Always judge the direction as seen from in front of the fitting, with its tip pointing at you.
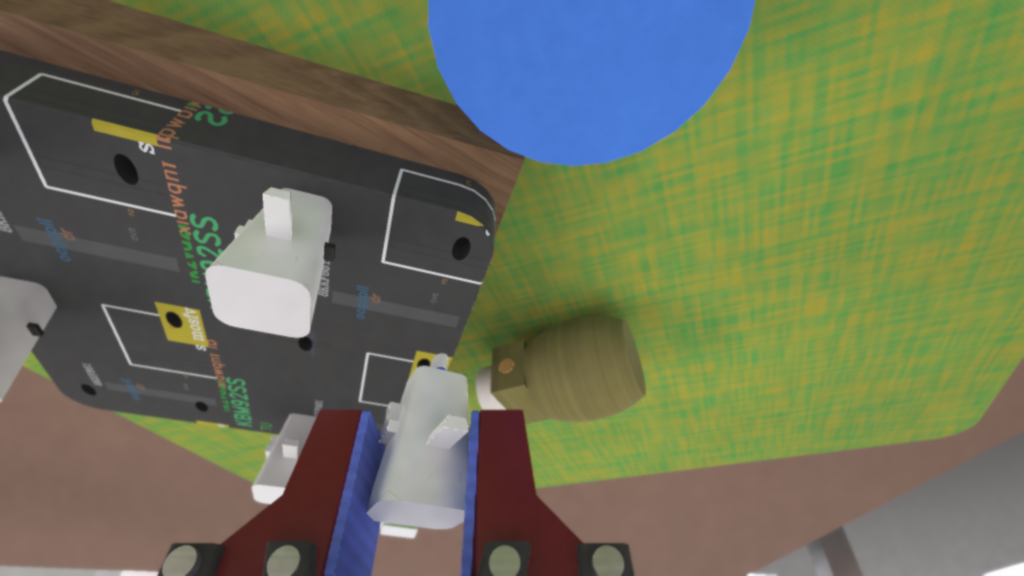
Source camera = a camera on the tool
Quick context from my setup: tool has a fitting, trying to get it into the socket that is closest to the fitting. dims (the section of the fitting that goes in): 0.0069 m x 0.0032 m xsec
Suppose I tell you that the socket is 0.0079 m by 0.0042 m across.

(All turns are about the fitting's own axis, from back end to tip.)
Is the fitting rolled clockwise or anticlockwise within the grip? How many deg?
25° anticlockwise
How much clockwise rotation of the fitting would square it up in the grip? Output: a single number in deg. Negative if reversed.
25
